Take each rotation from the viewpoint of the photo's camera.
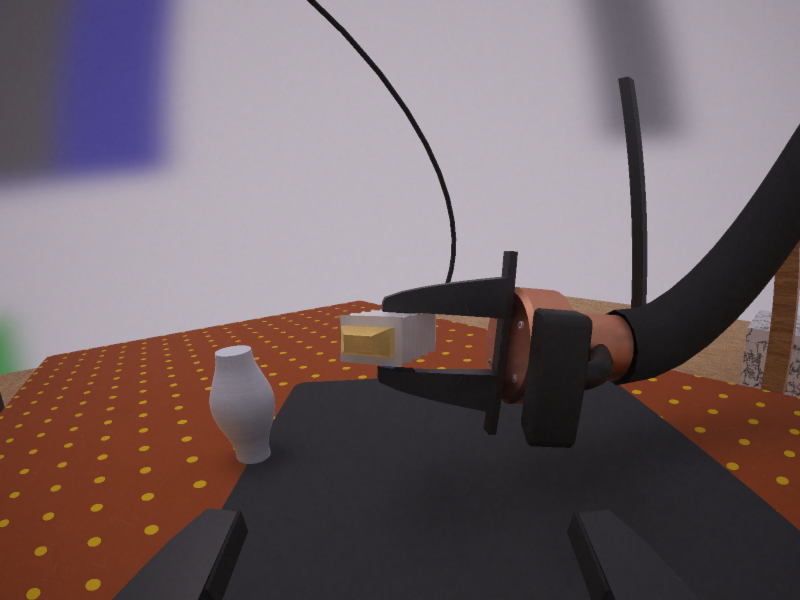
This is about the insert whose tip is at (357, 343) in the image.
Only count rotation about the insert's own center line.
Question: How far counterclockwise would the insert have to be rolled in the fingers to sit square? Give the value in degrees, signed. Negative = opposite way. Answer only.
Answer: -6

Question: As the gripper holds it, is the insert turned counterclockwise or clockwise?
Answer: Counterclockwise
